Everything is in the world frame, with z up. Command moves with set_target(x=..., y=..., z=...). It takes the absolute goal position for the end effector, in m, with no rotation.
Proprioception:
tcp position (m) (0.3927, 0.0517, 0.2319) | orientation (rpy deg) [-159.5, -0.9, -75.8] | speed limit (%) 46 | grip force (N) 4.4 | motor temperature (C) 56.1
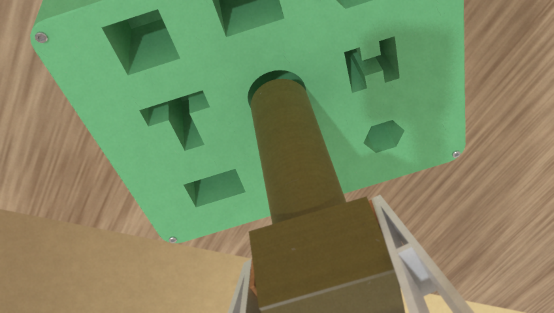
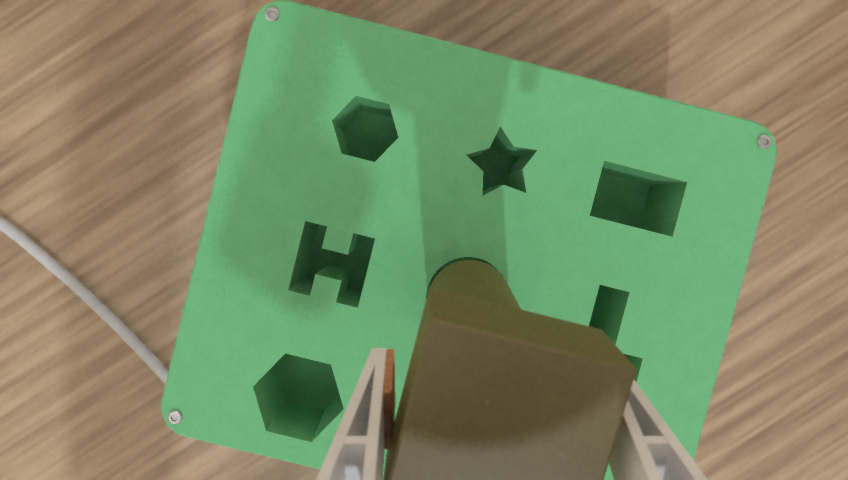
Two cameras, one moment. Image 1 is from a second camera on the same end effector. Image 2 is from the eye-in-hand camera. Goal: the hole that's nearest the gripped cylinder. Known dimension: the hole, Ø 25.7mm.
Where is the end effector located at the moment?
(0.3927, 0.0517, 0.2319)

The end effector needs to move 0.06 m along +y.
set_target(x=0.3927, y=0.1117, z=0.2319)

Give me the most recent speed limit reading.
46%
